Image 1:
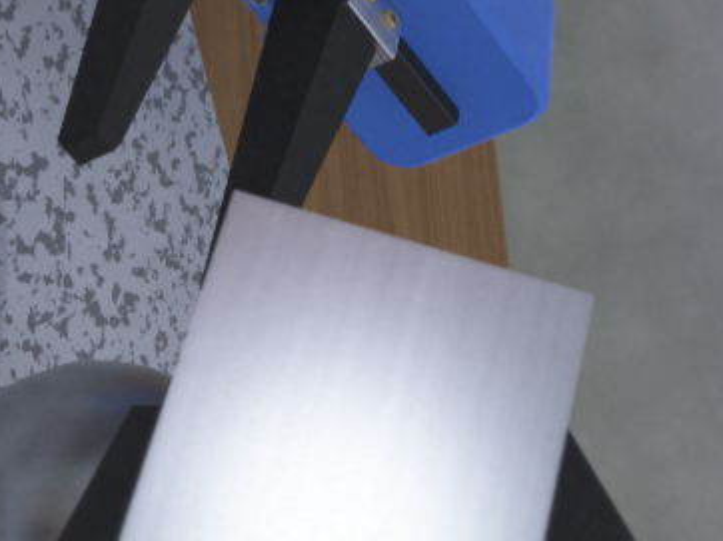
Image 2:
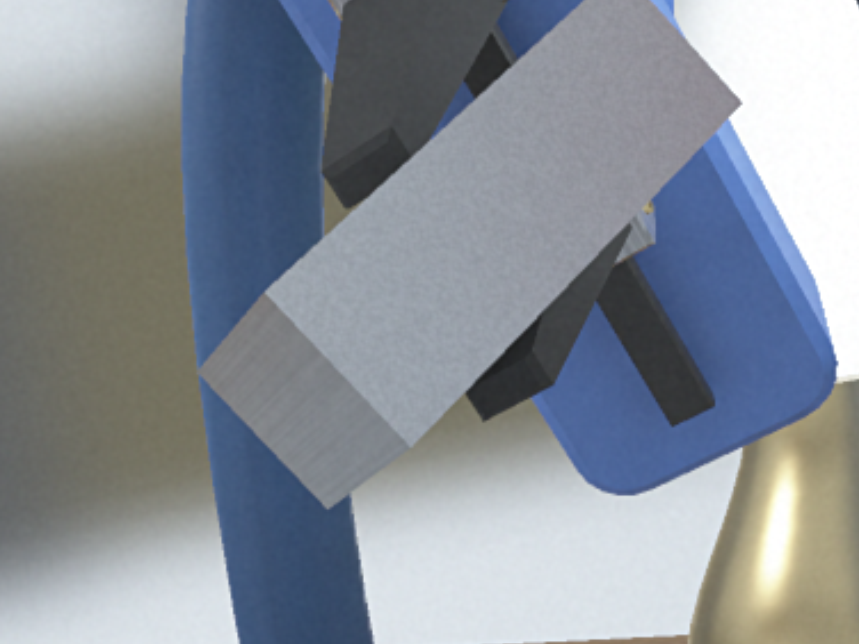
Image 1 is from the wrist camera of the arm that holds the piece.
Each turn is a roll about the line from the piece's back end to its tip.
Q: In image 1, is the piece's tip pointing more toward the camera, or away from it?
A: away
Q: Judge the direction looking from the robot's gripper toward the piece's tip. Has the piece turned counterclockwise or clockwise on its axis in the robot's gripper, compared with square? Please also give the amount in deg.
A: clockwise, 16 degrees
